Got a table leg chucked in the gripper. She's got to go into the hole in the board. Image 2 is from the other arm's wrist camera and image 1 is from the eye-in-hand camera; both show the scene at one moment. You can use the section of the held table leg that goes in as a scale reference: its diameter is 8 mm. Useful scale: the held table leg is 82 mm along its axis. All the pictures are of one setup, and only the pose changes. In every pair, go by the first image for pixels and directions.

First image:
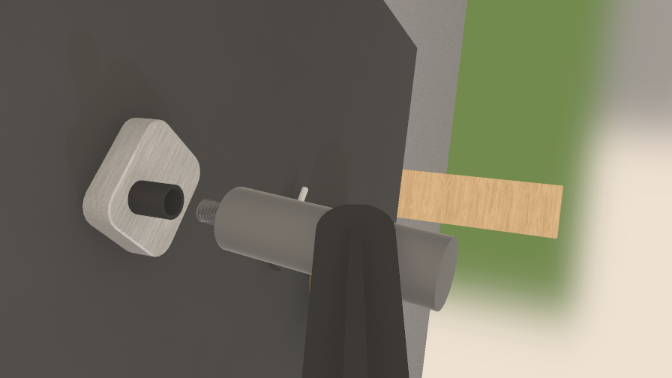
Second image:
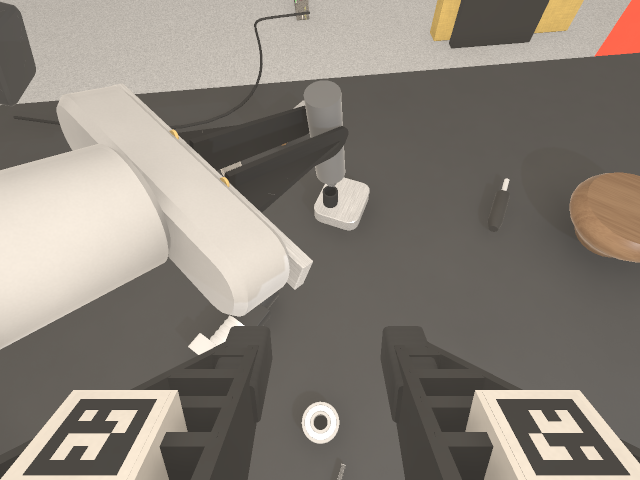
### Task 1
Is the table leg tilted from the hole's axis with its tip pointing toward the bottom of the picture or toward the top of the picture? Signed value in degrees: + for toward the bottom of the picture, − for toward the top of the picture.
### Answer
-5

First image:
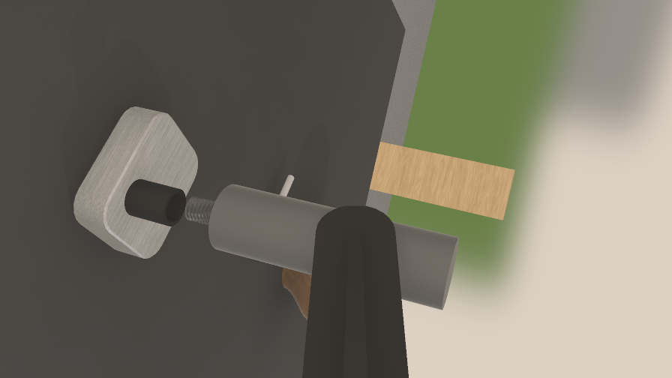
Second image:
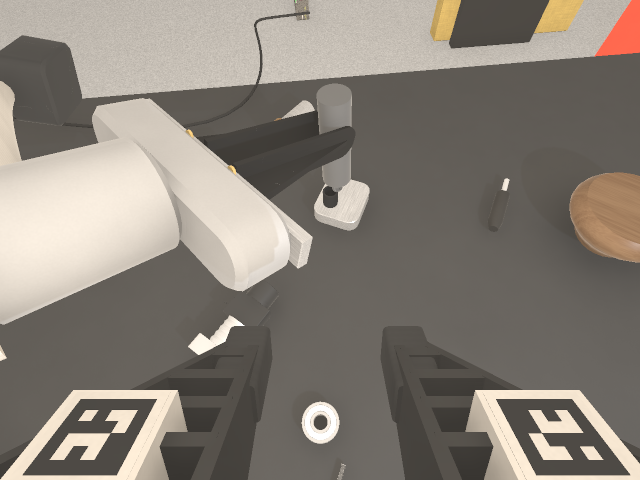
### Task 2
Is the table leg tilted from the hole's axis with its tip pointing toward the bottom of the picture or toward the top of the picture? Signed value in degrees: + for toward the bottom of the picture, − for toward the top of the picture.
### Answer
1

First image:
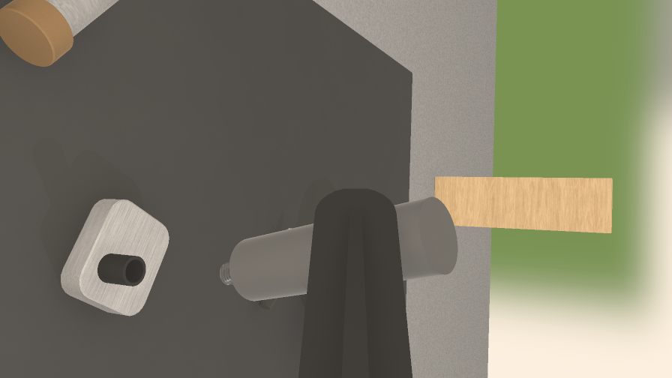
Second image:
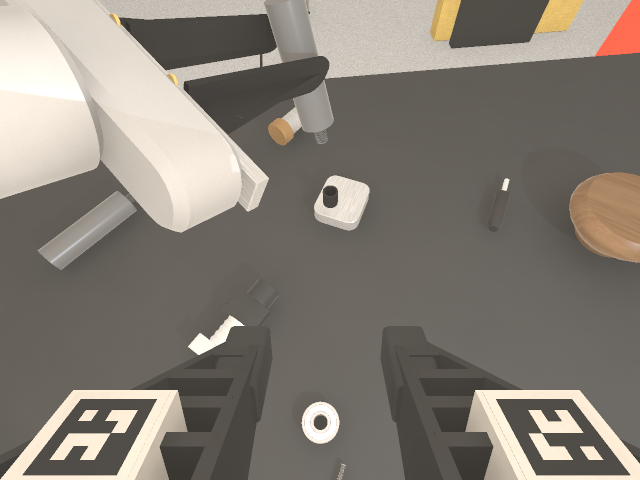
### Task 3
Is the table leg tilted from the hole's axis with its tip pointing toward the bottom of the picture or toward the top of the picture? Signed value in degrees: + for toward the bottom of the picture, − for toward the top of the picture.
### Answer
11

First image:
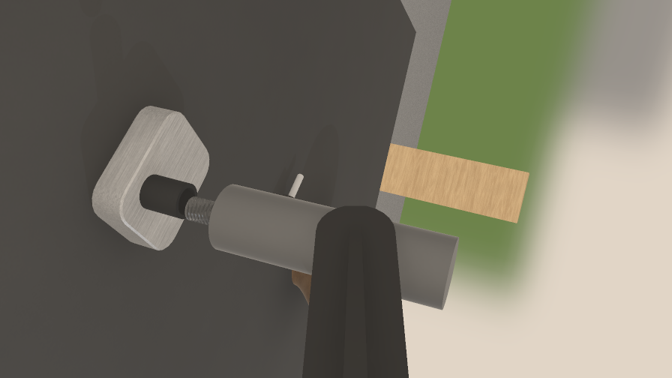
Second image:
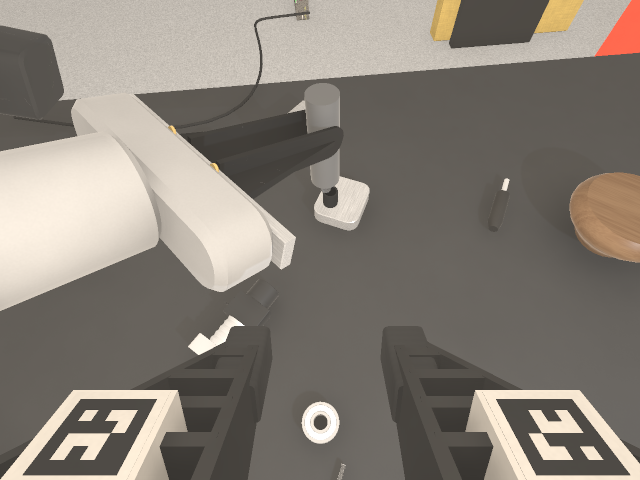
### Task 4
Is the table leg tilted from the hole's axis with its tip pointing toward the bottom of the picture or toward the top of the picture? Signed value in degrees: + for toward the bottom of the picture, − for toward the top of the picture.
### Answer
1
